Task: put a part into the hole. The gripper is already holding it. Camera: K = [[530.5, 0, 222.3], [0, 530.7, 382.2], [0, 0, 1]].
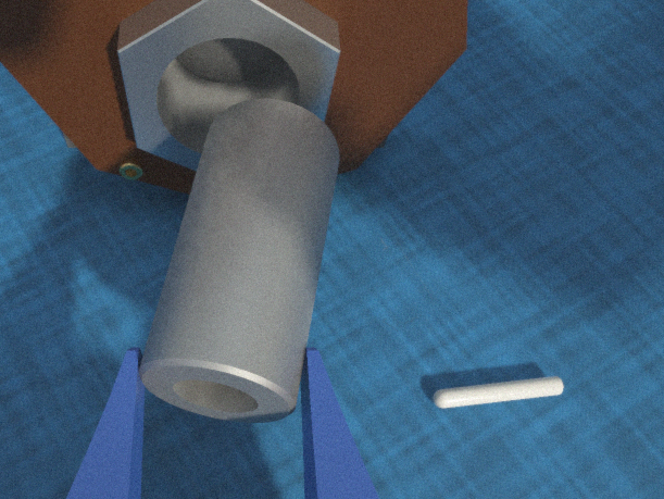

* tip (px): [271, 156]
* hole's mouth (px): [228, 105]
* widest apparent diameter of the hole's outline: 144 px
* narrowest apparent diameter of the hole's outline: 119 px
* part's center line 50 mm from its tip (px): [228, 340]
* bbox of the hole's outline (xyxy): [156, 38, 300, 157]
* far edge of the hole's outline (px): [231, 157]
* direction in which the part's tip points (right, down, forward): [0.21, -0.92, 0.33]
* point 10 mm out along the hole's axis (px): [228, 138]
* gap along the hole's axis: 10 mm
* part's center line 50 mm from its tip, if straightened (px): [278, 346]
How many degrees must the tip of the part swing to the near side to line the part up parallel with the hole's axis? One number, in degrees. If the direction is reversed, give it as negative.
1.4
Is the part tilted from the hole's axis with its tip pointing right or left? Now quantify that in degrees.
right, 12.2 deg
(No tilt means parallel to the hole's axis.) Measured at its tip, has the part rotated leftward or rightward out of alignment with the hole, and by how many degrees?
Rightward, 12.2°
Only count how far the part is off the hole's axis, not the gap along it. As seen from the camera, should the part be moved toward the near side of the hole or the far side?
near
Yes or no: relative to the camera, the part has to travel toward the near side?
Yes
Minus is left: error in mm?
10 mm
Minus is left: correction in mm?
-10 mm
